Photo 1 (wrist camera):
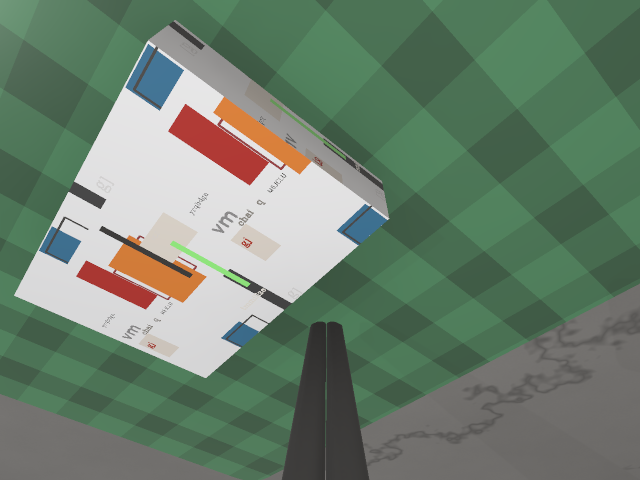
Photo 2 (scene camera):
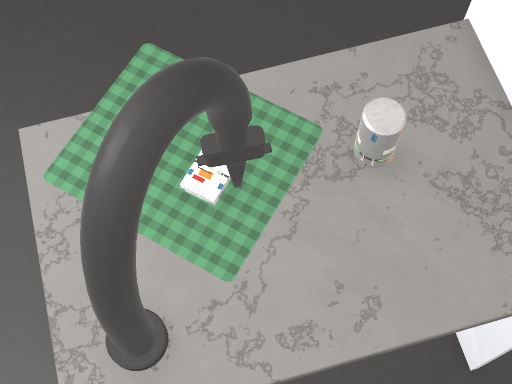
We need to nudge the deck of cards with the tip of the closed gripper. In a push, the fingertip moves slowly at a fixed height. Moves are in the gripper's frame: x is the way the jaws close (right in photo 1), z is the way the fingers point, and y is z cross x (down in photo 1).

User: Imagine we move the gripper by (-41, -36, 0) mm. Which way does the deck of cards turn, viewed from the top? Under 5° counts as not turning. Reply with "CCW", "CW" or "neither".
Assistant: neither

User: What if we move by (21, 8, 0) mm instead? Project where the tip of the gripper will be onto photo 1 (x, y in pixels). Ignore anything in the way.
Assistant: (388, 345)

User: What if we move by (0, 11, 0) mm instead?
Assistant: (326, 349)

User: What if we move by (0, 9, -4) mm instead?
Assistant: (326, 357)
